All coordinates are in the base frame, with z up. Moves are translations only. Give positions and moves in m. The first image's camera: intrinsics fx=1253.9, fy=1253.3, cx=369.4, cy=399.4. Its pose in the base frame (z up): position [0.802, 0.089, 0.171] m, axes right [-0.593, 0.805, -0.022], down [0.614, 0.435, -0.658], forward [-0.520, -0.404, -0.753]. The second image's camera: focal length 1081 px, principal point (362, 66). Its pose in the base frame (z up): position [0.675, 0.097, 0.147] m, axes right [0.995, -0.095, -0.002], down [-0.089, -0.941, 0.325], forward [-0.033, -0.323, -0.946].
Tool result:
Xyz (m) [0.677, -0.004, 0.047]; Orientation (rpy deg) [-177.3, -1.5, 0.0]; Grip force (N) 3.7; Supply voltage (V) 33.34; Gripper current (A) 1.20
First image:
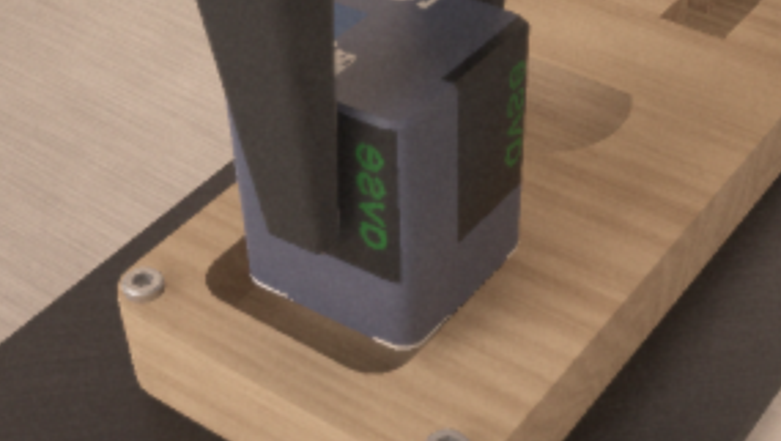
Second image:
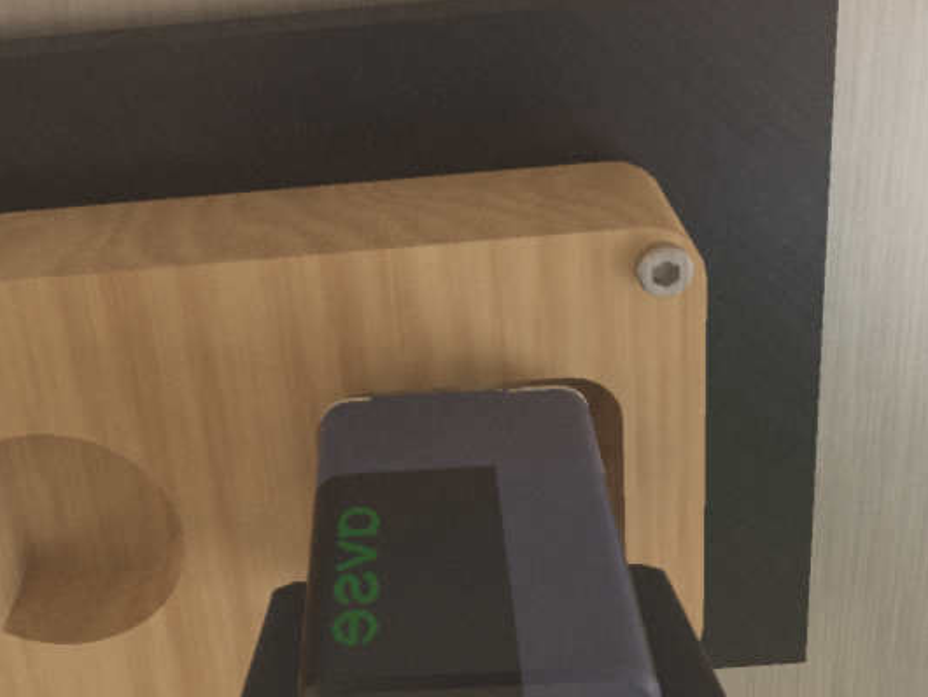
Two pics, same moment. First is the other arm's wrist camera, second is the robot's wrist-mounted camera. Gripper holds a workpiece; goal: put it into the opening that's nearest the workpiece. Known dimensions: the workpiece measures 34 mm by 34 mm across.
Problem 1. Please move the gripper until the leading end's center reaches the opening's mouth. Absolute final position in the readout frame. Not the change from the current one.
[0.679, -0.008, 0.046]
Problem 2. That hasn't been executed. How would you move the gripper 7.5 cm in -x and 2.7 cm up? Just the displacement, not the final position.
[-0.075, 0.000, 0.027]
